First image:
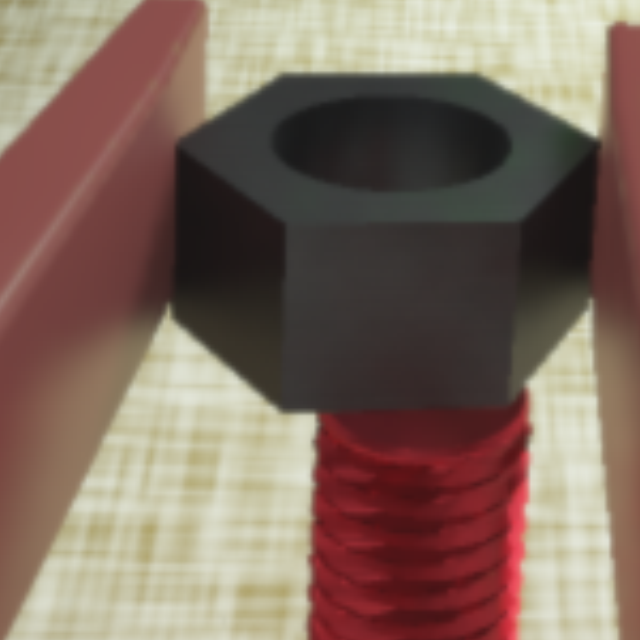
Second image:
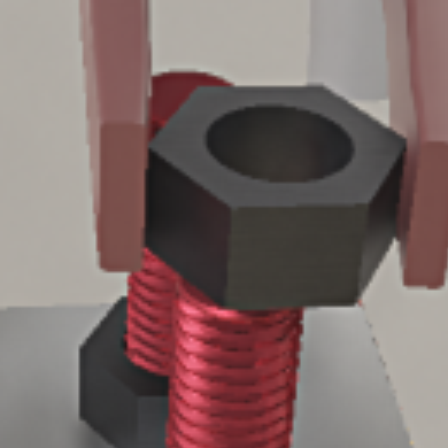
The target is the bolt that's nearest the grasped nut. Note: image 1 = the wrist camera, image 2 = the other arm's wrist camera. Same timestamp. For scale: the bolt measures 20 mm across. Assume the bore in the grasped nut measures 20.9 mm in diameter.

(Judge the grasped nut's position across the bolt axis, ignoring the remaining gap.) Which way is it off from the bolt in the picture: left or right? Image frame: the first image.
Left
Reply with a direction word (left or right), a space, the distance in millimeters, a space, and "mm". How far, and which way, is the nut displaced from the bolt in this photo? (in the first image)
left 4 mm
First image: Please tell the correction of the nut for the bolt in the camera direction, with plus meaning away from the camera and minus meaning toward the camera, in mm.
-1 mm
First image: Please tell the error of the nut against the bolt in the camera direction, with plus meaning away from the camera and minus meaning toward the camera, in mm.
+1 mm
